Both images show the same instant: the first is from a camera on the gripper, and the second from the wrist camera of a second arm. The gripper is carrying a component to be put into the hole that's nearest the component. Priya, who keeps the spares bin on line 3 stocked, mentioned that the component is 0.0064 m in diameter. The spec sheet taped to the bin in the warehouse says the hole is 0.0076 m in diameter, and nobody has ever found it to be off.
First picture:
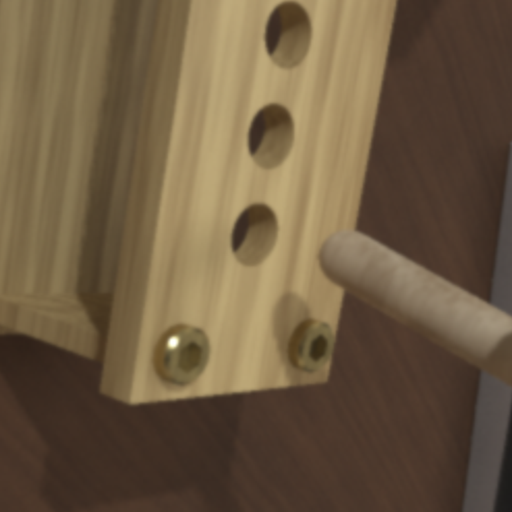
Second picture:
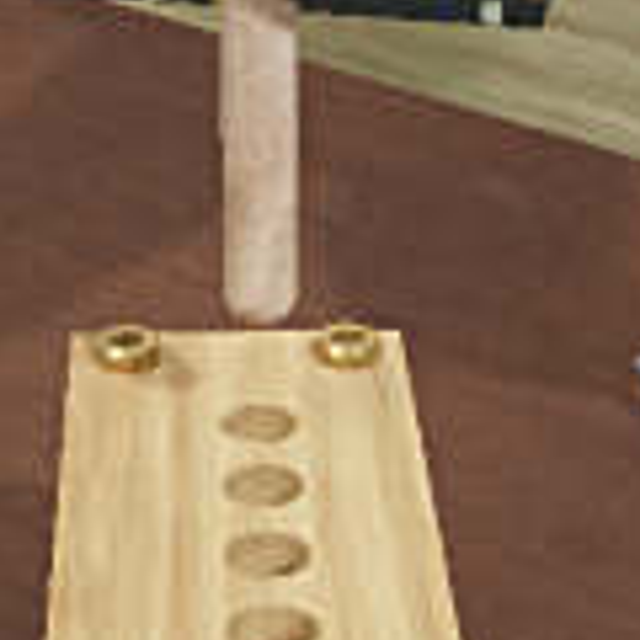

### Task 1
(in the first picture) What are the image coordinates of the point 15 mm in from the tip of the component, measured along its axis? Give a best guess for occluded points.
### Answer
[429, 304]

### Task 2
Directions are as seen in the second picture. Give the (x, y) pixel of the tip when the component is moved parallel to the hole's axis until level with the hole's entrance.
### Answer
[260, 428]

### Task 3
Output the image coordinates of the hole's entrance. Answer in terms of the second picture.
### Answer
[258, 423]

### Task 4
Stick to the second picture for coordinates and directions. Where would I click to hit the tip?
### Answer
[260, 324]

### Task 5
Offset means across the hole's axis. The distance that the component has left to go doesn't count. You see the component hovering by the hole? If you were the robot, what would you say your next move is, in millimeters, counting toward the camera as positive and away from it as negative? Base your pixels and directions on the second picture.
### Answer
-1 mm

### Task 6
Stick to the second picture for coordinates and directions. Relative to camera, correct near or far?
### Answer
Far

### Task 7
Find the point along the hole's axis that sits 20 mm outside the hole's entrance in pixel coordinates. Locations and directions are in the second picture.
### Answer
[258, 223]

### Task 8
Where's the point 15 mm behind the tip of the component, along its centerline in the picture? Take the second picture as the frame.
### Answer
[259, 157]

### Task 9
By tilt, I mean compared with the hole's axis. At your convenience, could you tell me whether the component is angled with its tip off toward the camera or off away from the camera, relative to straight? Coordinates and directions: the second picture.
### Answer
Toward

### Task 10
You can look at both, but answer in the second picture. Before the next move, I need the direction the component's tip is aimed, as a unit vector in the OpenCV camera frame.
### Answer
[-0.01, 0.94, 0.33]

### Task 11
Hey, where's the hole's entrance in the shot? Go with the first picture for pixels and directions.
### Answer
[255, 234]

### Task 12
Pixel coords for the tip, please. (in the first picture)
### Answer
[327, 246]

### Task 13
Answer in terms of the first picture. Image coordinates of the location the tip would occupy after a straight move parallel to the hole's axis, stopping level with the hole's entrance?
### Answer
[255, 226]

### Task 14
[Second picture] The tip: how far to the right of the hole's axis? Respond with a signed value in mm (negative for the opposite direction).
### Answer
0
